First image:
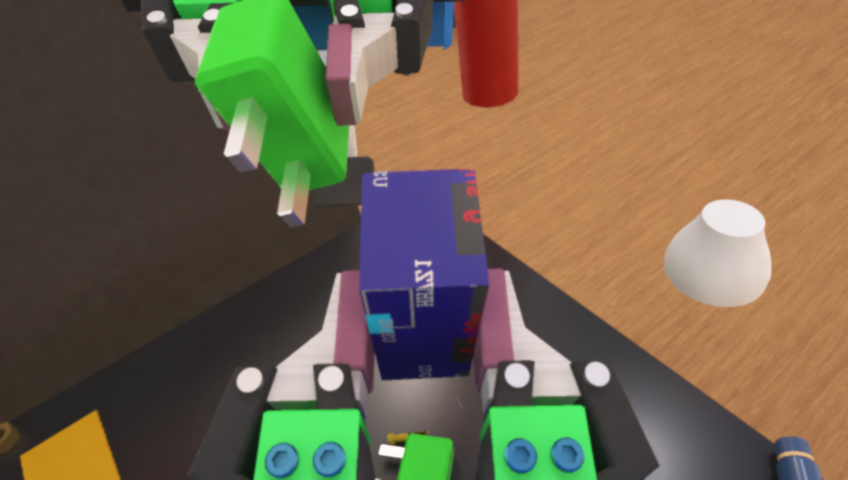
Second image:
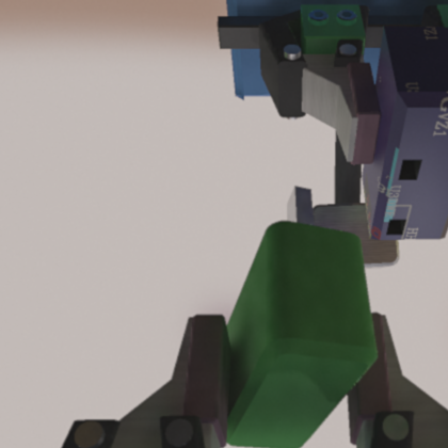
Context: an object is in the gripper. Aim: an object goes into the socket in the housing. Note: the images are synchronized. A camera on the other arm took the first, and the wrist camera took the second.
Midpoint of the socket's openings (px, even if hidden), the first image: [398, 217]
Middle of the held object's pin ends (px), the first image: [267, 193]
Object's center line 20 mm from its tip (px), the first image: [278, 133]
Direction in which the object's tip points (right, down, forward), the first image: [0.04, 0.81, -0.58]
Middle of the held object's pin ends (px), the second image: [285, 226]
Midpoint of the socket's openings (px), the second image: [402, 200]
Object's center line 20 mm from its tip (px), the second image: [287, 292]
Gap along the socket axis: 8.2 mm
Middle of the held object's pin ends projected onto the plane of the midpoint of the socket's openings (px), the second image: [284, 201]
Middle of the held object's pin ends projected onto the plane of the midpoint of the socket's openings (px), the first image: [263, 222]
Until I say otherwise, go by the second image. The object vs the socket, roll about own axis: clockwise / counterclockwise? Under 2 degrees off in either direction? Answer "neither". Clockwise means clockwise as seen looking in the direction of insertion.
Clockwise
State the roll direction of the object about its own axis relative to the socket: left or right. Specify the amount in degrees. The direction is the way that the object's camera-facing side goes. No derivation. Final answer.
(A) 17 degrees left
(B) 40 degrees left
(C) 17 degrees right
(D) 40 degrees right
C
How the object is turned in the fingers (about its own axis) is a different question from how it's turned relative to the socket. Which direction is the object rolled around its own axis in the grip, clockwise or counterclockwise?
Clockwise
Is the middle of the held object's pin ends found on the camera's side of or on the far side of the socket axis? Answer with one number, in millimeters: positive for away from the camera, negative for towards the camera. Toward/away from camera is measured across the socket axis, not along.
-4.3
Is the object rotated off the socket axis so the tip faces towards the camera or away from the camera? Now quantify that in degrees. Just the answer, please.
3 degrees away
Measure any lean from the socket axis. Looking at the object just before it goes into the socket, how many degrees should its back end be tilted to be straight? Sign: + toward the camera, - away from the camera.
-3°
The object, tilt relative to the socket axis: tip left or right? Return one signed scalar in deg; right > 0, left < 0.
-1
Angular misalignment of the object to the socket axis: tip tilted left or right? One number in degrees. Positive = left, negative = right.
1
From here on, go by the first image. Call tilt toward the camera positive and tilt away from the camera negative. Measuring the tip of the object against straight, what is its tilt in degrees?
+3°
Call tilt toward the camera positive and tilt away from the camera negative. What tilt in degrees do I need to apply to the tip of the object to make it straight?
-3°
